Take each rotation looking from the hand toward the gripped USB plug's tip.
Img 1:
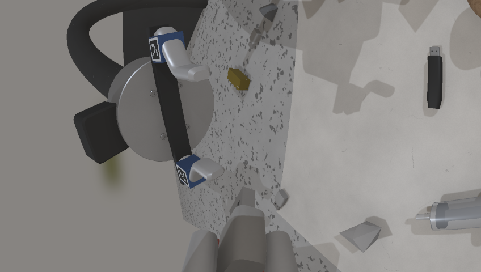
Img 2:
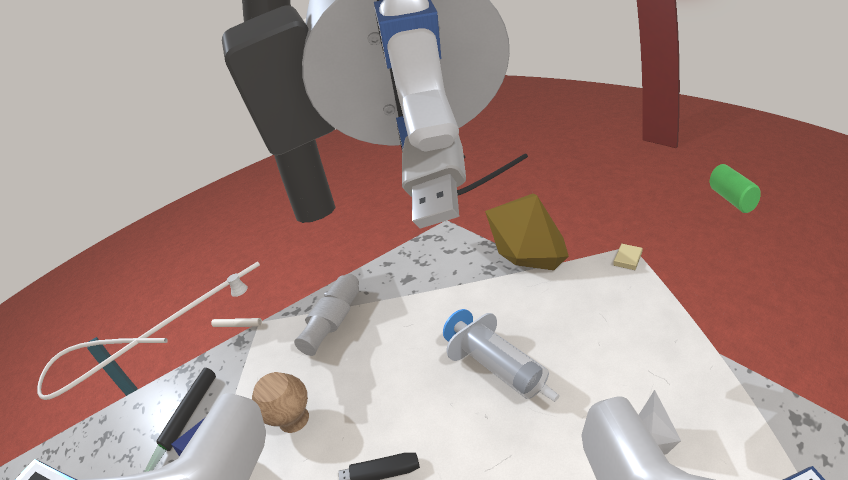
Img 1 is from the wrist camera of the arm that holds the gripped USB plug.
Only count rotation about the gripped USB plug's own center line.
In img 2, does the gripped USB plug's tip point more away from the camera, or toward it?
toward
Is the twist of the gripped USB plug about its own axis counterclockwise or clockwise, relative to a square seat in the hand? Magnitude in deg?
clockwise, 22 degrees
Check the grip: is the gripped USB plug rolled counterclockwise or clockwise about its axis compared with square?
clockwise
